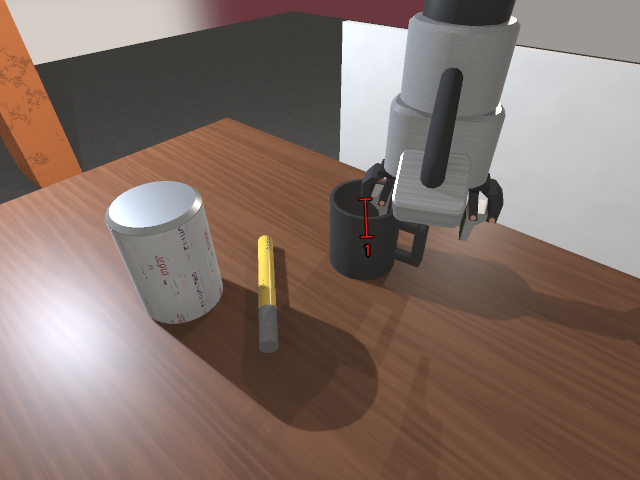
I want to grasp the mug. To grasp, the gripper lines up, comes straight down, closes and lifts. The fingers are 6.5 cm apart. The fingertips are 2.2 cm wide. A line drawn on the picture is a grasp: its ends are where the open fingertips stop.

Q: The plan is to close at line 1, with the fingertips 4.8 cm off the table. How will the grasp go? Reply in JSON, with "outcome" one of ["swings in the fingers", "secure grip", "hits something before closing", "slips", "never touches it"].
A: {"outcome": "hits something before closing"}

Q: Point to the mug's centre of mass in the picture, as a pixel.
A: (369, 235)
